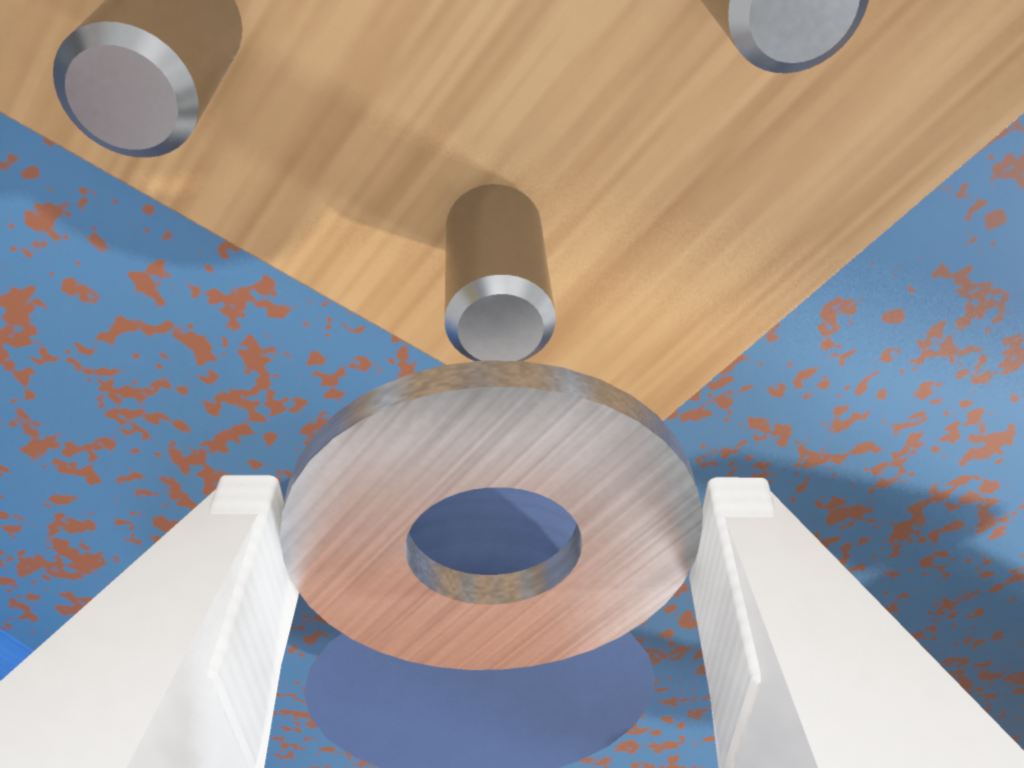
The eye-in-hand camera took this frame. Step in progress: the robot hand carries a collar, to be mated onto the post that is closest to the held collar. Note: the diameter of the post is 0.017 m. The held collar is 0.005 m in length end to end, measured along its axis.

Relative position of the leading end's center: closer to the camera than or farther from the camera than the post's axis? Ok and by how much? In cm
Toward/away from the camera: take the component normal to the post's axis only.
0.31 cm farther

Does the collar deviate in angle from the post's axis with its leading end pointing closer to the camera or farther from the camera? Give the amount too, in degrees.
1° farther
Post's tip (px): (500, 329)
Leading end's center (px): (492, 520)
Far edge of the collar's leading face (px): (500, 639)
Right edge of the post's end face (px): (543, 327)
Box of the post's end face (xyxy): [457, 293, 543, 363]
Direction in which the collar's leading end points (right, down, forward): [-0.05, -0.62, 0.78]
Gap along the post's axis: 3.48 cm
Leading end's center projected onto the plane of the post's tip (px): (484, 347)
